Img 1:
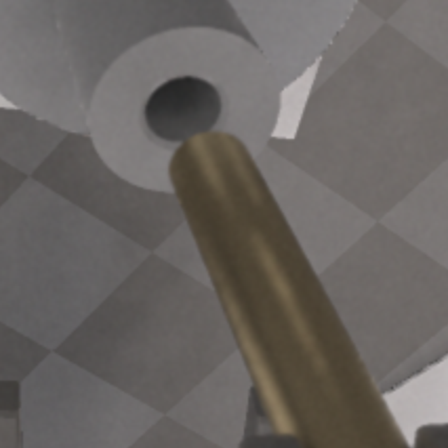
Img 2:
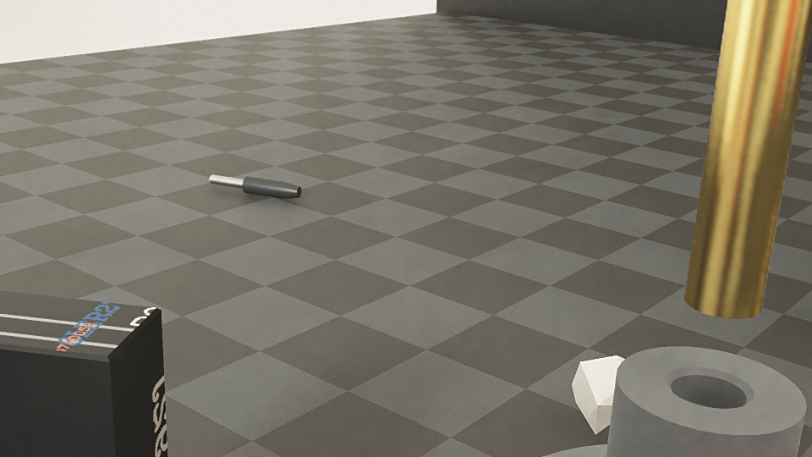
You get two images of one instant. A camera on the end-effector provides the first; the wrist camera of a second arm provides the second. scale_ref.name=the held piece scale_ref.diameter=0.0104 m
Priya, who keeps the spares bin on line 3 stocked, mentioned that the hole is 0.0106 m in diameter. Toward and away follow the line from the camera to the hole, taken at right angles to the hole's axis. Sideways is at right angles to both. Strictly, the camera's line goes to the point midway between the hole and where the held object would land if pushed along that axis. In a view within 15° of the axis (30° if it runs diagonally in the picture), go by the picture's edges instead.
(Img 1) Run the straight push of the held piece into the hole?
Yes. It's lined up and straight, so slide it straight in.
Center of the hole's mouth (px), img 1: (184, 112)
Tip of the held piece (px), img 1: (209, 166)
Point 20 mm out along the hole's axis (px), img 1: (224, 198)
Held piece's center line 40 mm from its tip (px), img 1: (323, 406)
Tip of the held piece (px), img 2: (722, 303)
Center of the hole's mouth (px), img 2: (709, 386)
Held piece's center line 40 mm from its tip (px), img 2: (769, 11)
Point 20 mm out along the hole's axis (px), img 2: (729, 256)
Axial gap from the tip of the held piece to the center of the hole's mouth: 13.1 mm
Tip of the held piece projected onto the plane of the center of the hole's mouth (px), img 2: (709, 387)
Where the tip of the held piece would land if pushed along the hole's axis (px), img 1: (184, 113)
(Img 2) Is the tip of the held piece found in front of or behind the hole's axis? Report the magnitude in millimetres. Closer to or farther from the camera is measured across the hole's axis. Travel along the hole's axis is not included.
0.0 mm
